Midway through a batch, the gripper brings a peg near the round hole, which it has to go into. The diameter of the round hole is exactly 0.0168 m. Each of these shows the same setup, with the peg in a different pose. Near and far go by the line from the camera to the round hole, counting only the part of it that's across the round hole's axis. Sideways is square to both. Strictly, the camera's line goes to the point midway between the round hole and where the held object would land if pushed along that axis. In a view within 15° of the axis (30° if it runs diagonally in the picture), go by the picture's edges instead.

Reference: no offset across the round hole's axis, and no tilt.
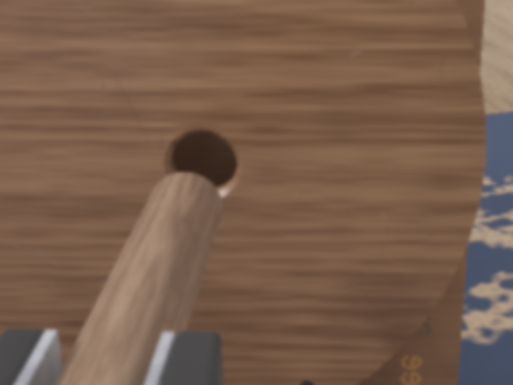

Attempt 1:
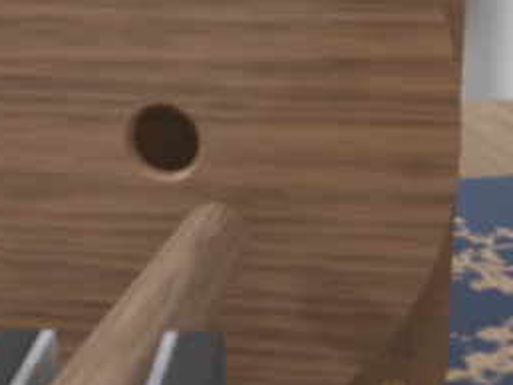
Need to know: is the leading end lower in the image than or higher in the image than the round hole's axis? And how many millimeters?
18 mm lower
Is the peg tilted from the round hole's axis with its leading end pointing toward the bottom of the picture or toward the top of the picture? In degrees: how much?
0°
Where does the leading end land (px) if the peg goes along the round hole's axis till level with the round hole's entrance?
[229, 218]

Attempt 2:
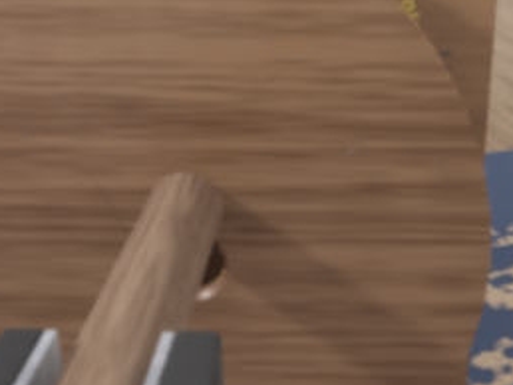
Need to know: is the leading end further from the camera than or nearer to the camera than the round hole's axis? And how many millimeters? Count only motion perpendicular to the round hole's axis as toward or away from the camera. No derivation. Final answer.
15 mm nearer
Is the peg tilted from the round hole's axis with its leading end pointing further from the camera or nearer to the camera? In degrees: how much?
0°
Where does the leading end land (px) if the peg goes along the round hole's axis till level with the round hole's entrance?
[186, 205]

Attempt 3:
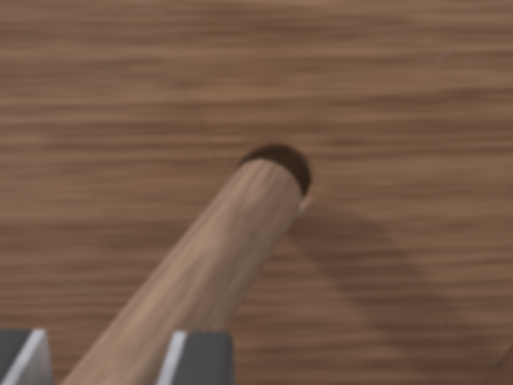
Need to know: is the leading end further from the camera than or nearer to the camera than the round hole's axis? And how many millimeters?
1 mm nearer
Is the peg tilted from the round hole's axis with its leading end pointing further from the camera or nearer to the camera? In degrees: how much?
10° nearer
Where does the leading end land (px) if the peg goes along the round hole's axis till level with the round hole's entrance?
[267, 180]

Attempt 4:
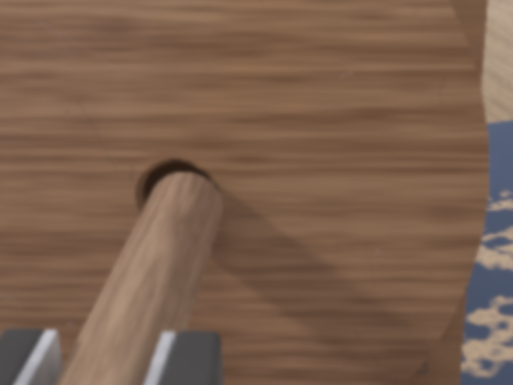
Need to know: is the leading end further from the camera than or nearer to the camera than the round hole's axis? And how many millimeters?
0 mm
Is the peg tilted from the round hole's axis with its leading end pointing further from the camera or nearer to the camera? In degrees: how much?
0°
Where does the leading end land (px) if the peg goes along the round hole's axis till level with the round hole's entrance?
[188, 202]
